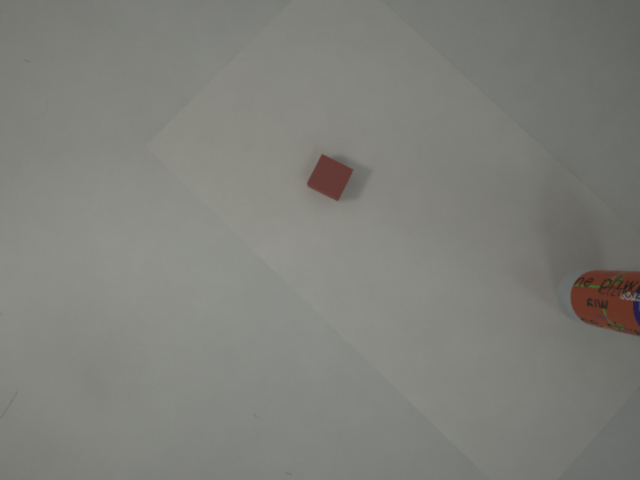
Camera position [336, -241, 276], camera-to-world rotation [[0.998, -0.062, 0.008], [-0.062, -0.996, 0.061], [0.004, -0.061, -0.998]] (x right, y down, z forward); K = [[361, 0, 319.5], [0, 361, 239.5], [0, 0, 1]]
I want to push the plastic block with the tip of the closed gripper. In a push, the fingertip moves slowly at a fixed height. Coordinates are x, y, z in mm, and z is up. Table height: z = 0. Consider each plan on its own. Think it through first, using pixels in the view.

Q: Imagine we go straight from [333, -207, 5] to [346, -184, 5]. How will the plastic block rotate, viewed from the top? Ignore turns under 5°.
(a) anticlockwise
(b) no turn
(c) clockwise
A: Center of mass: [330, 178]
Path: [310, 216] to [326, 185]
The line of the push goes through the center of mass.
That leaves almost no lever to turn it.
Answer: b

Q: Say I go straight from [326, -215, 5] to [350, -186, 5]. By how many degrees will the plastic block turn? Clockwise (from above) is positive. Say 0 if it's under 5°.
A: Center of mass: [330, 178]
Path: [303, 228] to [331, 187]
Looking along the push, its line passes 5 mm right of the center of mass.
Pushing on the right turns it counterclockwise.
Answer: -32

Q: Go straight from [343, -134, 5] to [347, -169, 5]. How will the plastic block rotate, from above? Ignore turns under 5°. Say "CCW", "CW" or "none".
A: Center of mass: [330, 178]
Path: [318, 121] to [327, 166]
The line of the push goes through the center of mass.
The fingertip meets that side 32° from head-on, so it slides along it, and the force ends up right of the center of mass.
That turns it counterclockwise.
Answer: CCW

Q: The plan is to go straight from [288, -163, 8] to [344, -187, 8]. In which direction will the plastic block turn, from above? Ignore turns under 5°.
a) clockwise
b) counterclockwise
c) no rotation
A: Center of mass: [330, 178]
Path: [247, 162] to [323, 188]
Looking along the push, its line passes 10 mm right of the center of mass.
Pushing on the right turns it counterclockwise.
Answer: b

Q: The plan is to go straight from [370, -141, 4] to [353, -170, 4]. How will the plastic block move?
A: Center of mass: [330, 178]
Path: [354, 128] to [334, 167]
The line of the push goes through the center of mass.
That leaves almost no lever to turn it.
Answer: It slides along with almost no turn.

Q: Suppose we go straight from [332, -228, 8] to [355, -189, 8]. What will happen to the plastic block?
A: Center of mass: [330, 178]
Path: [312, 244] to [338, 191]
Looking along the push, its line passes 10 mm right of the center of mass.
Pushing on the right turns it counterclockwise.
Answer: It slides, and turns counterclockwise by about 40° (seen from above).

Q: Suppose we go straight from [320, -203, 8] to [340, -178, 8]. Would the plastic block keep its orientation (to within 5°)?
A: Center of mass: [330, 178]
Path: [293, 212] to [317, 177]
Looking along the push, its line passes 8 mm left of the center of mass.
Pushing on the left turns it clockwise.
Answer: No
